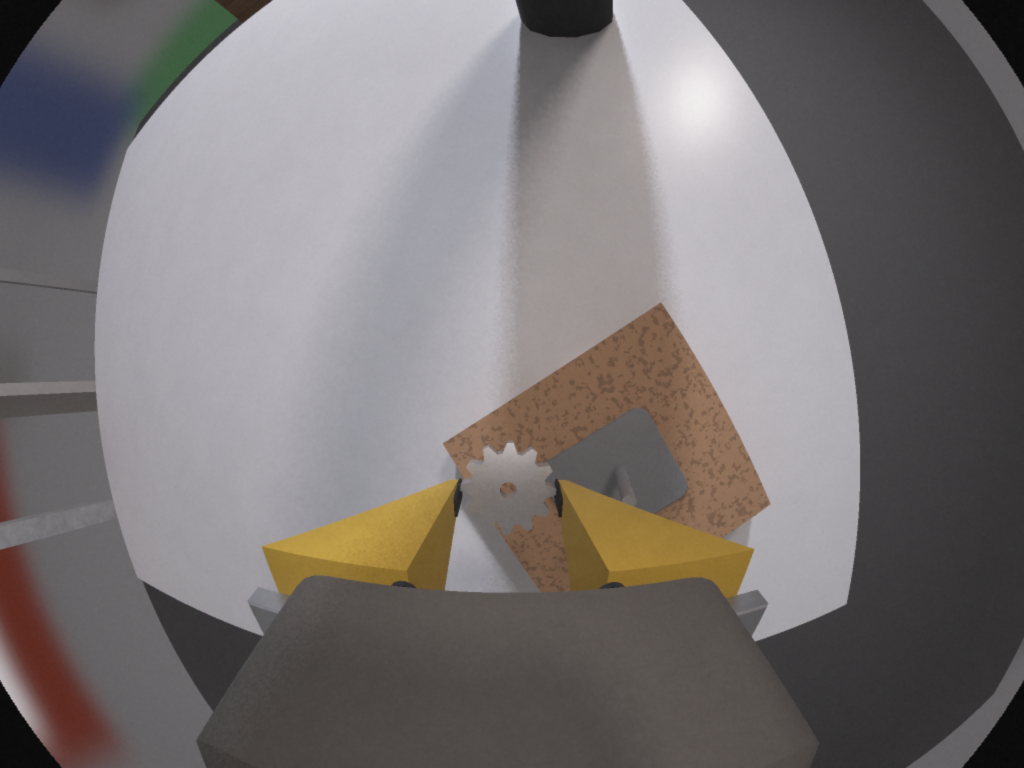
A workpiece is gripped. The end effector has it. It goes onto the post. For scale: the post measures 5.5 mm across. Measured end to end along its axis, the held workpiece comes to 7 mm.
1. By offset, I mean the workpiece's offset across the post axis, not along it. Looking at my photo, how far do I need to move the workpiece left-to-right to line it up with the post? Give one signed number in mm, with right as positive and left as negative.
+45 mm

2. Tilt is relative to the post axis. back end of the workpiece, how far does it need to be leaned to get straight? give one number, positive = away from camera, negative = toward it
+5°

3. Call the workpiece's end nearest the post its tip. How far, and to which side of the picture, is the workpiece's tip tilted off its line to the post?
12° to the left

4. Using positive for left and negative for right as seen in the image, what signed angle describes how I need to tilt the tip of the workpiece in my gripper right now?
-12°
